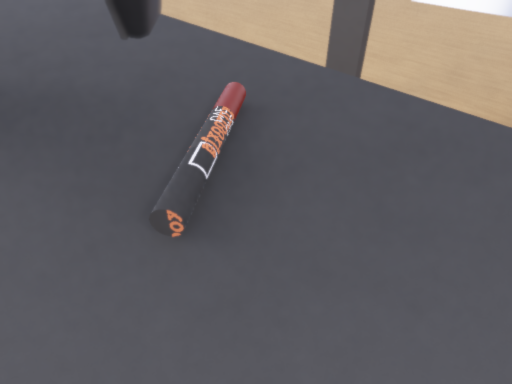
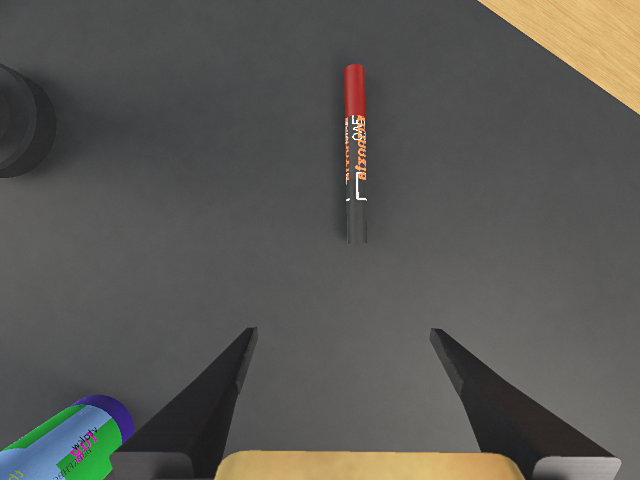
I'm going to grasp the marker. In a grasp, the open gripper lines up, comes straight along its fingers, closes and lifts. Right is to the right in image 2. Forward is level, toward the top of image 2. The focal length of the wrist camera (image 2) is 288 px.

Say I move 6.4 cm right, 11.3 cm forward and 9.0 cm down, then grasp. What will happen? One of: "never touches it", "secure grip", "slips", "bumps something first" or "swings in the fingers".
bumps something first

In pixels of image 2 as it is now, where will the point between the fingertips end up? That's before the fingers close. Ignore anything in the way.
(415, 156)

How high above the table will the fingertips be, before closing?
0.9 cm
